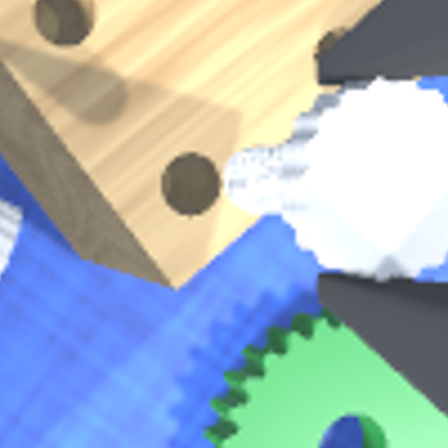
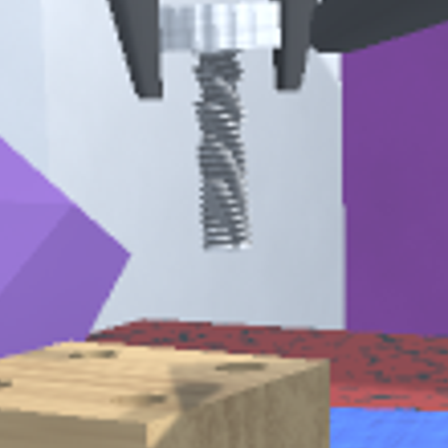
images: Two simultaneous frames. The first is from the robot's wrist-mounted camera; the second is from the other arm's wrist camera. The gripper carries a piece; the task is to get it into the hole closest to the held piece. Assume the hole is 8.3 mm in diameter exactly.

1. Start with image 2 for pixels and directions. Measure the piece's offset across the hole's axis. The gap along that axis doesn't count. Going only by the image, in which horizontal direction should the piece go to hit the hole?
Rightward

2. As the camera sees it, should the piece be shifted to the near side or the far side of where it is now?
the near side

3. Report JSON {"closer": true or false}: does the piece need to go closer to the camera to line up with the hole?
{"closer": true}
